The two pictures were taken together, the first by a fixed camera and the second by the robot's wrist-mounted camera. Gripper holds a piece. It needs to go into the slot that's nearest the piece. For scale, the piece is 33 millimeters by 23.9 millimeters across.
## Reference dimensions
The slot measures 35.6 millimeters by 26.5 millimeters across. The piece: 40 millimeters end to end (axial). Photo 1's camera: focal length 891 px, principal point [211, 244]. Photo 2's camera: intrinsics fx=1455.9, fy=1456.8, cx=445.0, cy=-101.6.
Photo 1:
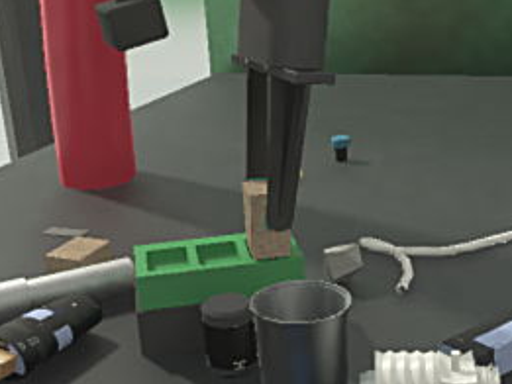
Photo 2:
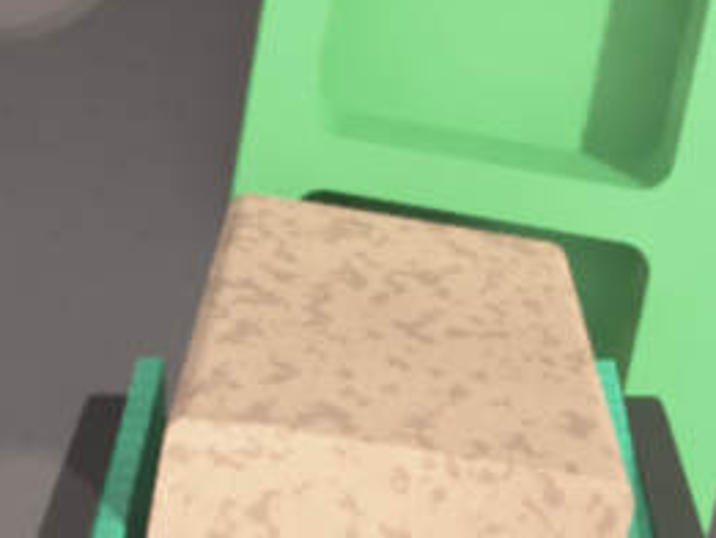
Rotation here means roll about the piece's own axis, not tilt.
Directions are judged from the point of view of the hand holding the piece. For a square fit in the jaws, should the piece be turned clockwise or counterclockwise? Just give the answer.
counterclockwise
